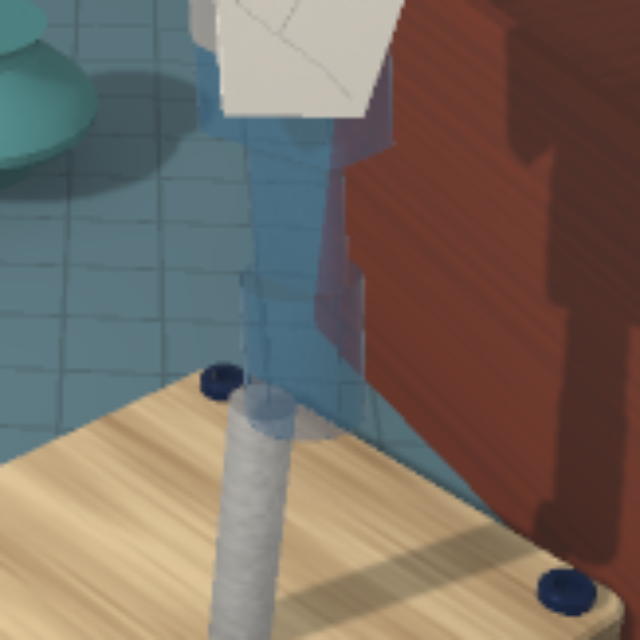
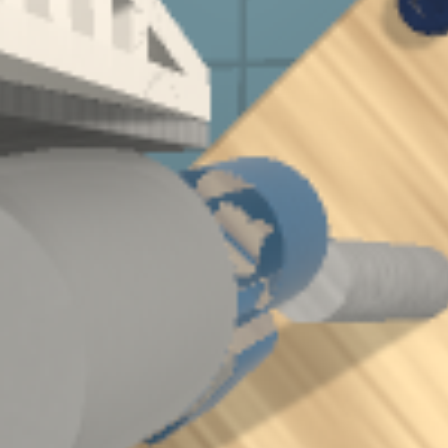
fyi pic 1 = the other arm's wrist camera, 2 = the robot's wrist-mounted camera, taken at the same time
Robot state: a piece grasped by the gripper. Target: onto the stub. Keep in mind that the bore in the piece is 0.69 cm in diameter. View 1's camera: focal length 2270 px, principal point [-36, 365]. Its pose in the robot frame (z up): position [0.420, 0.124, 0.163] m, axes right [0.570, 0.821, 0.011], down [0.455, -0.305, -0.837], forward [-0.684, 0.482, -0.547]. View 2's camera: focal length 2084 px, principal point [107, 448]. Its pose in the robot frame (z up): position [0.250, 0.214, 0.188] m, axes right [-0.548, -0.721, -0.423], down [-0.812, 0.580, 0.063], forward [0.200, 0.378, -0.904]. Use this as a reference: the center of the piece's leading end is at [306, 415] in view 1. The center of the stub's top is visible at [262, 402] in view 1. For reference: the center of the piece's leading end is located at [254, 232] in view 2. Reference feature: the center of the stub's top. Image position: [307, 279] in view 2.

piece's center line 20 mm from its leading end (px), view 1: [298, 226]
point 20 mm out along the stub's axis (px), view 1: [280, 227]
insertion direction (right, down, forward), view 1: [-0.01, 0.84, 0.55]
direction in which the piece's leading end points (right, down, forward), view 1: [0.10, 0.90, 0.43]
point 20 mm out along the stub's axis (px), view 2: [207, 277]
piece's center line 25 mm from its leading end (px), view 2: [162, 267]
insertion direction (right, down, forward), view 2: [0.42, -0.06, 0.90]
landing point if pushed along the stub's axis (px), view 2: [259, 232]
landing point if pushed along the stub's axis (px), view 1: [305, 424]
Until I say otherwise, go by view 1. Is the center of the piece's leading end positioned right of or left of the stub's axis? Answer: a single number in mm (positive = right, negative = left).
4
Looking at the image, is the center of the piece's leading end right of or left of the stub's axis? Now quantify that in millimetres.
4 mm right
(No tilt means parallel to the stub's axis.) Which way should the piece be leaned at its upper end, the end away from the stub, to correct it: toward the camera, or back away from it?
Toward the camera
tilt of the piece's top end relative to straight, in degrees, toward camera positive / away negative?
-6°
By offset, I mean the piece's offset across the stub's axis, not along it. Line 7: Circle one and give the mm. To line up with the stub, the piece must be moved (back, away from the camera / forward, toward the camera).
Back, away from the camera, 3 mm
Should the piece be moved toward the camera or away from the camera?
away from the camera
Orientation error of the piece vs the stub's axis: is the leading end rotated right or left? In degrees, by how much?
8° right
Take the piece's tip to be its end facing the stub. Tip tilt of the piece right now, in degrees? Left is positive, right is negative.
-8°
